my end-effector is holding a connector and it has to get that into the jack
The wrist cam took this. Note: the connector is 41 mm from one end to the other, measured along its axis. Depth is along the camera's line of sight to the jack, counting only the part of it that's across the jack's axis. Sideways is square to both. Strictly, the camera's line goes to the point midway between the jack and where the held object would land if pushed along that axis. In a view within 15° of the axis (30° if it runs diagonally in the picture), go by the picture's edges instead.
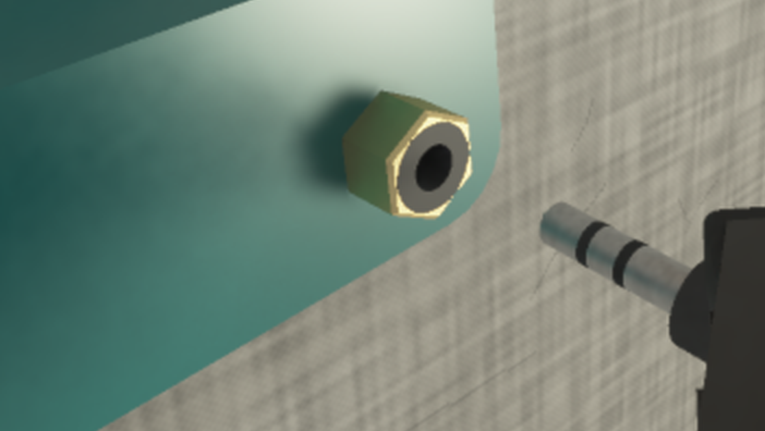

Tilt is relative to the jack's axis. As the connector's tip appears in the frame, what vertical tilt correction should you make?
Tip tilted down

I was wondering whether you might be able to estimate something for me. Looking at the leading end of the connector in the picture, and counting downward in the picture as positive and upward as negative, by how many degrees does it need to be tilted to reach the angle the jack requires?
+2.4°

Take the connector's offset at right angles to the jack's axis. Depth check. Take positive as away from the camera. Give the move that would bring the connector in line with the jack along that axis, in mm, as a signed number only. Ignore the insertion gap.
-3.6

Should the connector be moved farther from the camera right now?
No
